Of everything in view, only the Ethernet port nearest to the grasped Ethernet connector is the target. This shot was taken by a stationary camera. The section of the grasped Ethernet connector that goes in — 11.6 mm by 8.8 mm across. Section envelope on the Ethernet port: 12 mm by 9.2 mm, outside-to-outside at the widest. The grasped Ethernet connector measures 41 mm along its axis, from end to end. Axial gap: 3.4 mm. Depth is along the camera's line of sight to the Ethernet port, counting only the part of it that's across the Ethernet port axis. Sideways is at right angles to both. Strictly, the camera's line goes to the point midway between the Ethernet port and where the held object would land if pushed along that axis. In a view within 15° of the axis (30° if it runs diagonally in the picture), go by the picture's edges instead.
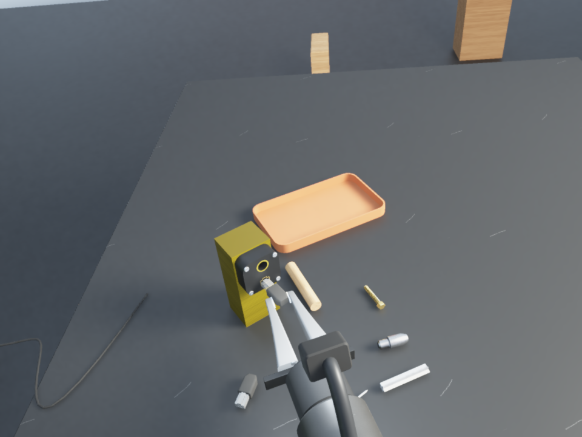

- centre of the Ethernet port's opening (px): (265, 280)
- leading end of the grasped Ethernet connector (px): (265, 282)
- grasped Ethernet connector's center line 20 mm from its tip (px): (274, 291)
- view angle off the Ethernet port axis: 50°
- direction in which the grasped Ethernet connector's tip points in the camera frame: [-0.58, -0.48, 0.66]
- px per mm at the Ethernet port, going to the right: 0.8
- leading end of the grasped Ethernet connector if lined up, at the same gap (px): (266, 282)
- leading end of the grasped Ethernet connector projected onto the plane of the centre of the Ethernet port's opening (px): (263, 280)
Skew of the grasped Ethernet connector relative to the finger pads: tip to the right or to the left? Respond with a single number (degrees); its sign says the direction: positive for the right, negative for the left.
-17
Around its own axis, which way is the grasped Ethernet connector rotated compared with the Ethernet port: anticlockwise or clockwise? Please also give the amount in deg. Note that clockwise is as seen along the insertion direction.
Can't tell exactly from this view: somewhere between 28° clockwise and 12° anticlockwise. A closer look or another angle would help.
